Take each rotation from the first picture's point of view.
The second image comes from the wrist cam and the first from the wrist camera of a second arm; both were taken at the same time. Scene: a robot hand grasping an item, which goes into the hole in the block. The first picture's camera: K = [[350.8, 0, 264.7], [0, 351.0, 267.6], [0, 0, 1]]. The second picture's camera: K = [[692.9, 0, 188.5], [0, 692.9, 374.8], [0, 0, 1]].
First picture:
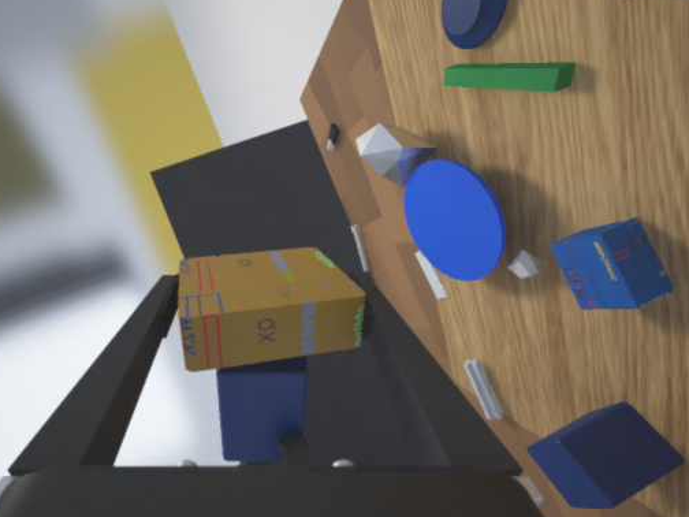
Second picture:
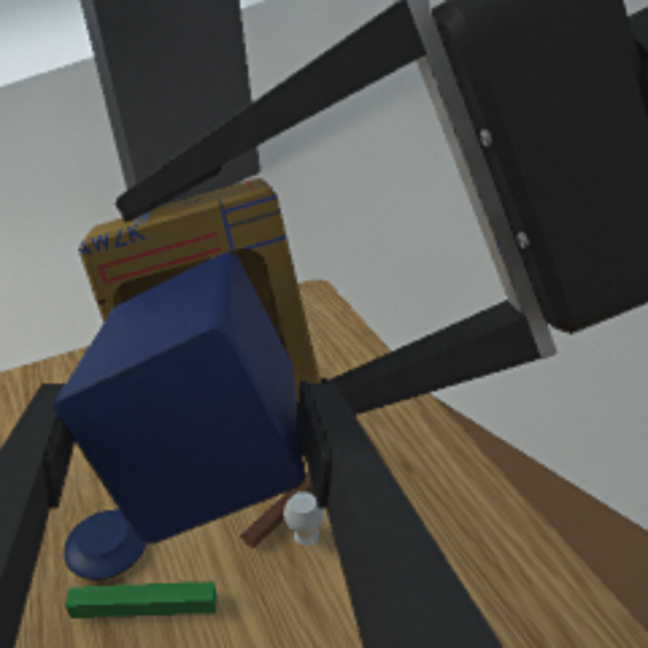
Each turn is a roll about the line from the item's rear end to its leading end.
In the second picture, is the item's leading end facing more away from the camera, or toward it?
Away
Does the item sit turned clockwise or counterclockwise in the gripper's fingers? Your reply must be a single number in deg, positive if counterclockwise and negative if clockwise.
-28
